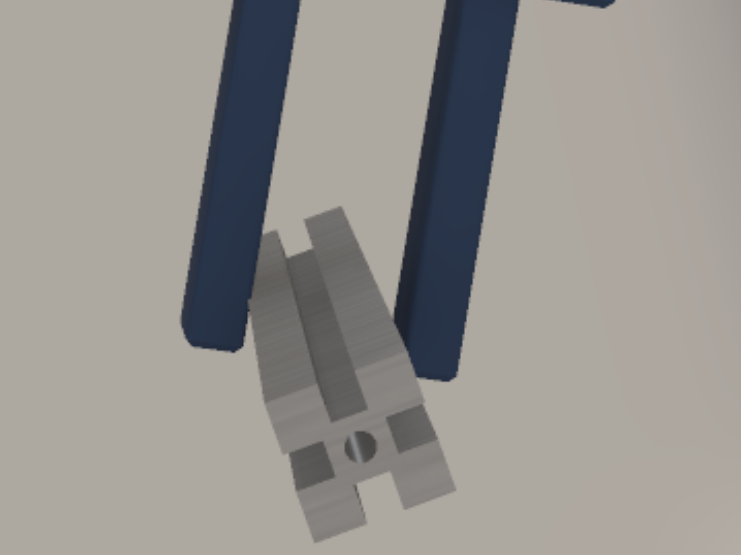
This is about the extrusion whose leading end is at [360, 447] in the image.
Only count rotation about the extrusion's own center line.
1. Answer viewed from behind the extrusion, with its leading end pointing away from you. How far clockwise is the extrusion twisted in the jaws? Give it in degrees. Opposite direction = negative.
28.9
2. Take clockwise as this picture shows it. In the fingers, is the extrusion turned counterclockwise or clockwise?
Counterclockwise
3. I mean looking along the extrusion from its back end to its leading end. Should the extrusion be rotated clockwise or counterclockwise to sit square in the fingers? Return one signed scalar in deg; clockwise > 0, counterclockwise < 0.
-28.9
